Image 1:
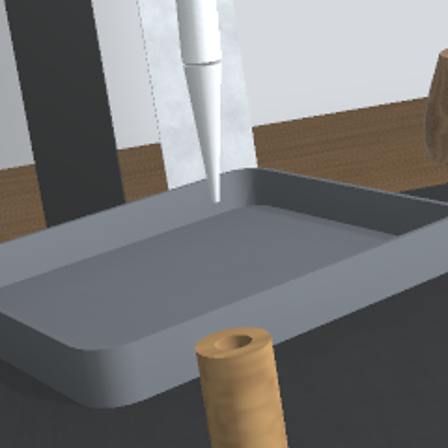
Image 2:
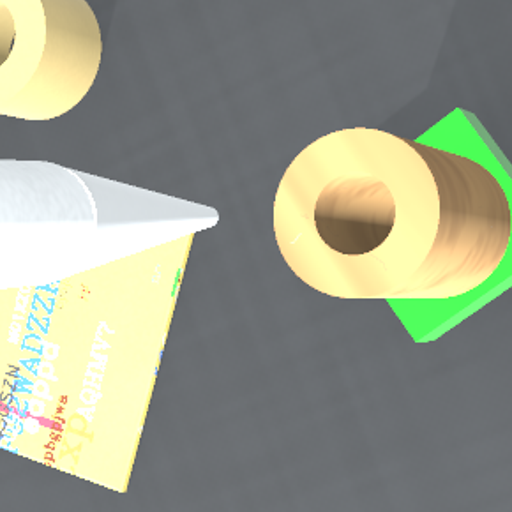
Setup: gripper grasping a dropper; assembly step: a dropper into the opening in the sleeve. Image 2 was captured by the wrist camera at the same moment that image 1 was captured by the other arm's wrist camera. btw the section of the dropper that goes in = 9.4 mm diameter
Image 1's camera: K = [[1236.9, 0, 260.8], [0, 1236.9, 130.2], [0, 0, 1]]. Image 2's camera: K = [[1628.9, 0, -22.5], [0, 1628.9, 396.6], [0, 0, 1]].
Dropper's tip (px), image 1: [215, 201]
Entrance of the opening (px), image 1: [233, 342]
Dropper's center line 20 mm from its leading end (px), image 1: [208, 124]
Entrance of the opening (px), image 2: [354, 213]
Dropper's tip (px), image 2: [209, 216]
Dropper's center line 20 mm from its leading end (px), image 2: [125, 219]
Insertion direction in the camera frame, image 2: [0.50, -0.05, 0.86]
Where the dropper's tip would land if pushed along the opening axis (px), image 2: [333, 231]
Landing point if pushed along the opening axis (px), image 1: [238, 345]
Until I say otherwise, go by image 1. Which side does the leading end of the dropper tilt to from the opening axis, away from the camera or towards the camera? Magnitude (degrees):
Away, 1°
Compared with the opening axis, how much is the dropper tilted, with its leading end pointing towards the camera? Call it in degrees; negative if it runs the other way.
-1
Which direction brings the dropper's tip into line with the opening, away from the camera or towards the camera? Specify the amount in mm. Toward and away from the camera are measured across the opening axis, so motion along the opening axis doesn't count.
Away, 3.0 mm
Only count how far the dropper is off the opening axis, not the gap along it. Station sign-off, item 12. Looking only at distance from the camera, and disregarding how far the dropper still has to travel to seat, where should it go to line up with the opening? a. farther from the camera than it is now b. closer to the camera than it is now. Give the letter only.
a
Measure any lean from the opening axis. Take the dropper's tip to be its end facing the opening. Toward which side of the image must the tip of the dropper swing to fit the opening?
Right
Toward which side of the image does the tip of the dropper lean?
Left
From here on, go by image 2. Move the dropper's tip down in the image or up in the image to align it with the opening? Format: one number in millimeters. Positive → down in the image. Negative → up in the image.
-2.4
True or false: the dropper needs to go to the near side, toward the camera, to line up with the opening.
True
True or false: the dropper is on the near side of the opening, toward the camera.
False
